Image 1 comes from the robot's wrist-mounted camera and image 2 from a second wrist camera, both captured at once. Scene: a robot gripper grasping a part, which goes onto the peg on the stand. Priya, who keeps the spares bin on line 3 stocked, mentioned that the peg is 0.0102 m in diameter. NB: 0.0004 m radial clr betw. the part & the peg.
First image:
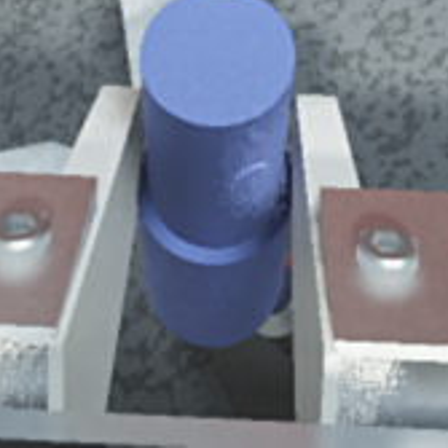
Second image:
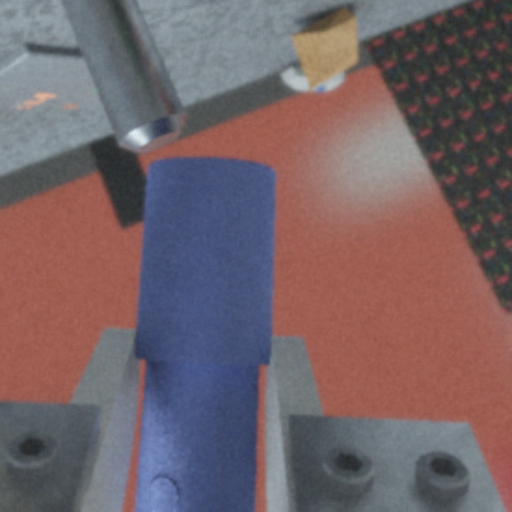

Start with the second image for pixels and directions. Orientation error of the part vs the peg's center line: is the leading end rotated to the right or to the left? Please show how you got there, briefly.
Leading end at [212, 168]
30 mm back along its center line: [200, 407]
If it were straight, that would be at [306, 385]
The difference has a component of 106.7 px to the left
At about 8.01 px/mm, that's 106.7 / 8.01 = 13.3 mm
Its back end leans asin(13.3 / 30) = 26° that way, so its leading end points to the right
Answer: right
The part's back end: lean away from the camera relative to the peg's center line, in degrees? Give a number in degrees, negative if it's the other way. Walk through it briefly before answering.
If it were straight, the part would be seen about 81° from end-on
It's seen about 80° from end-on
Its back end leans 81 - 80 = 1° nearer to the camera, so its leading end points further from the camera
Answer: -1
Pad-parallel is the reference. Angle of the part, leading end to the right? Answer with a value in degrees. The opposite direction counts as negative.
0
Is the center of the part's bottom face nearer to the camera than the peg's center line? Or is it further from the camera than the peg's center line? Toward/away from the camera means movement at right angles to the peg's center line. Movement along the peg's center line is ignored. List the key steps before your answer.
The second image: leading end at [212, 168], peg at [158, 142]
The first image: leading end at [214, 270], peg at [272, 287]
Let g be the gap along the axis, d the offset away from the second image's camera, and s the offset to the right in the second image
s ≈ 5.4 mm
In the second image it looks 6.1 mm out along the axis: 0.98 g + 0.21 d - 0.01 s = 6.1
In the first image it looks 3.2 mm across the axis (down is positive): -0.72 d + 0.7 s = 3.2
Solving: g = 6.1 mm, d = 0.8 mm
Answer: further
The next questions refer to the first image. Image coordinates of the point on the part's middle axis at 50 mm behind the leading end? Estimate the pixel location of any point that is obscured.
[217, 53]
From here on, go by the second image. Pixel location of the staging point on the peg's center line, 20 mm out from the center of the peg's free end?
[216, 281]
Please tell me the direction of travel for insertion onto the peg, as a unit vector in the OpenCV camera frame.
[-0.40, -0.87, 0.29]
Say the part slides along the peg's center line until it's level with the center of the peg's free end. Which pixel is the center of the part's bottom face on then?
[194, 127]
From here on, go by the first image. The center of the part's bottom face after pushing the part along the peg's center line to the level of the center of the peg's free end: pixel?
[234, 289]
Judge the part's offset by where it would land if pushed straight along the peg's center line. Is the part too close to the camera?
No.
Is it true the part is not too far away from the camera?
No
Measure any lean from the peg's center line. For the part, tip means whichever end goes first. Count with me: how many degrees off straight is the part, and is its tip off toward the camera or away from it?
21 degrees, away from the camera.
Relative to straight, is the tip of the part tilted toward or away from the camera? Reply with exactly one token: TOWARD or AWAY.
AWAY
